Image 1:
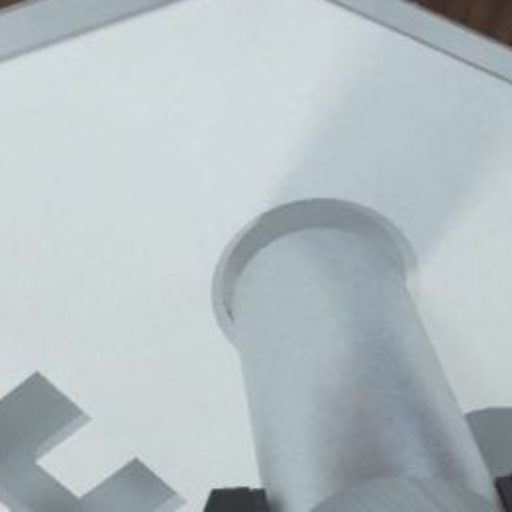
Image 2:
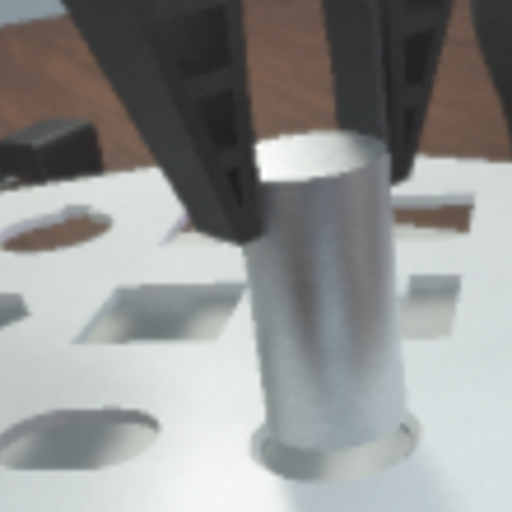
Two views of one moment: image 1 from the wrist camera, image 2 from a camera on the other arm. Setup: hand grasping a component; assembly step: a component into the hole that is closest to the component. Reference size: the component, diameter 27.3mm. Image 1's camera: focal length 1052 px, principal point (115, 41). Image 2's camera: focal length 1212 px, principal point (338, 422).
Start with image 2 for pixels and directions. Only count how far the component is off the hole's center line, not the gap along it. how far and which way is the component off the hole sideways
0.9 mm right

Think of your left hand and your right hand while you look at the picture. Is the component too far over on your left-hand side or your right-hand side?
It's too far over on the right-hand side.

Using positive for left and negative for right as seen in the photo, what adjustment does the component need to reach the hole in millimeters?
+0.9 mm
